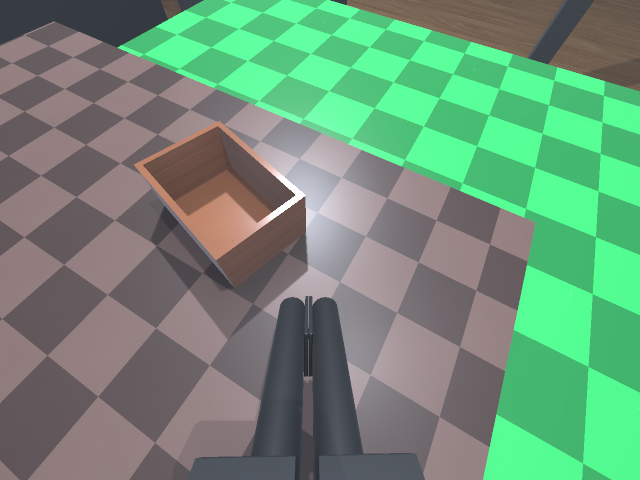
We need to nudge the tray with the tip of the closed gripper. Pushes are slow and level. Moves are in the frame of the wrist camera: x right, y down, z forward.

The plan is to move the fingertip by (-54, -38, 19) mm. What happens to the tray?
It slides, and turns clockwise by about 20° (seen from above).

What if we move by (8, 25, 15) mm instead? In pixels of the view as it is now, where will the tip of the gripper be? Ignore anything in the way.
(324, 351)

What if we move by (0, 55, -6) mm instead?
(308, 432)

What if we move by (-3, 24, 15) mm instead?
(304, 350)
